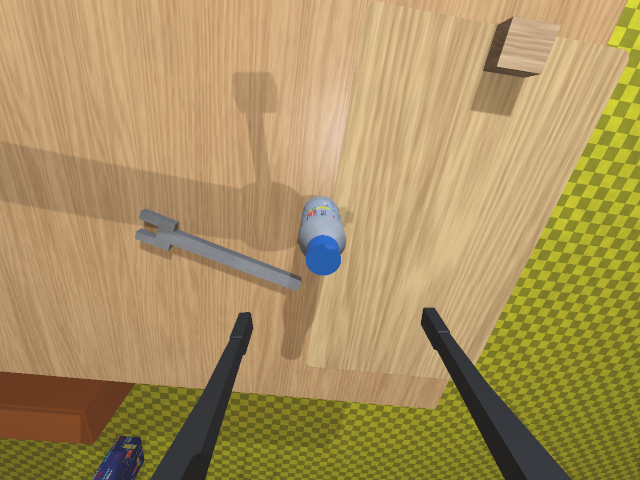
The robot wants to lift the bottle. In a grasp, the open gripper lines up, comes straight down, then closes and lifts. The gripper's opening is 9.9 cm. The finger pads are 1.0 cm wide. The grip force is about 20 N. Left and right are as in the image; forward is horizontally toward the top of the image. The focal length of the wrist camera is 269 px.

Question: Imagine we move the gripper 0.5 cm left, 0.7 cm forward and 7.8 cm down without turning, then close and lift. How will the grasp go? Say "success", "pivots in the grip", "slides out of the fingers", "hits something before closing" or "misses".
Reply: success

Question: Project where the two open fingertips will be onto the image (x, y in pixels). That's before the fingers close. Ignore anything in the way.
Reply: (265, 251) and (383, 248)

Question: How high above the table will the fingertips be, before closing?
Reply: 10.1 cm
